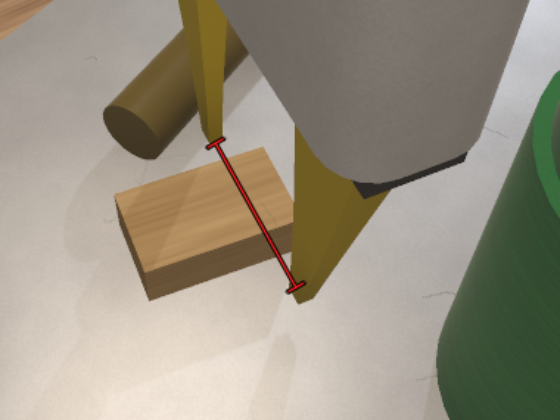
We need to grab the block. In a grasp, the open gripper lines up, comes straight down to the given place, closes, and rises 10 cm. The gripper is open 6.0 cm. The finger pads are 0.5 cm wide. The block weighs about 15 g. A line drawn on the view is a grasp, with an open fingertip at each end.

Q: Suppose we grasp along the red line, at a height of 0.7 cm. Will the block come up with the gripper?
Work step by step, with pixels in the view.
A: Open fingertips: (215, 143) and (295, 287)
Way in: clear.
The fingers overlap it by 1.0 cm from their tips.
Width at the pads: 2.9 cm
Once gripped, the pads press on it head-on.
Weight: about 15 g
Center of mass: (207, 222), 1.5 cm horizontally from the middle of where it's gripped
The pads can hold that.
Answer: Yes
